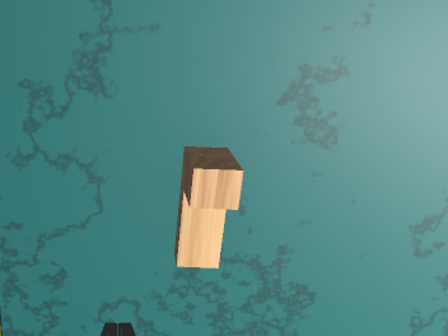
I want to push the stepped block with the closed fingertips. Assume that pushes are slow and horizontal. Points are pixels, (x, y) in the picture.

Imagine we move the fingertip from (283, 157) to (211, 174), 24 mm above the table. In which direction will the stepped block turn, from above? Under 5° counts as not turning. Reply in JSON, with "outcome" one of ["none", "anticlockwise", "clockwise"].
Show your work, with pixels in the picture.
In the picture, it goes mostly left.
The center of mass is at (204, 199). Projected to the push's height, it's at (207, 206).
The push's line passes above the center of mass.
Pushing left, above the center of mass, turns it counterclockwise.
Answer: {"outcome": "anticlockwise"}
